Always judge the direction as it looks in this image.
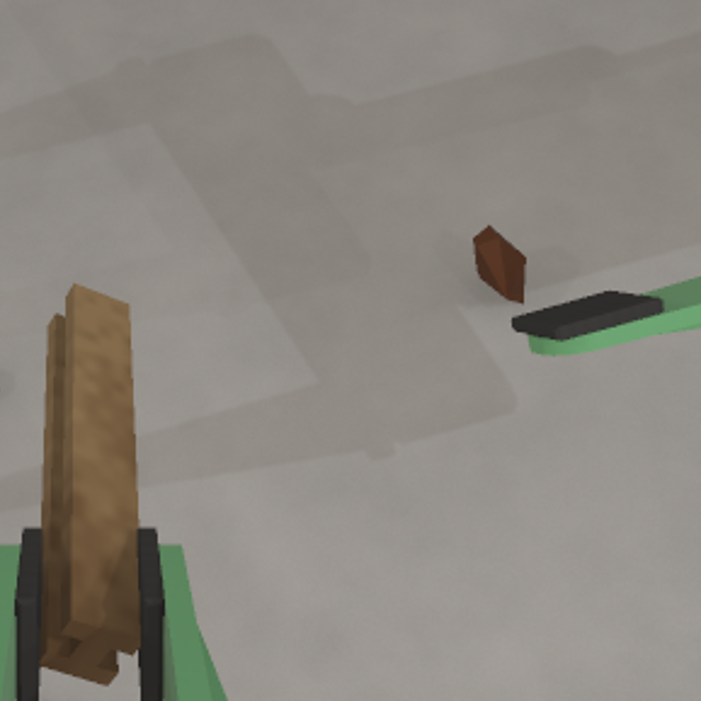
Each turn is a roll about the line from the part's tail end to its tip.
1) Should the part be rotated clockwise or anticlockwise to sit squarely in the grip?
Anticlockwise

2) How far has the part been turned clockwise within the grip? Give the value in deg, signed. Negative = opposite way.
26
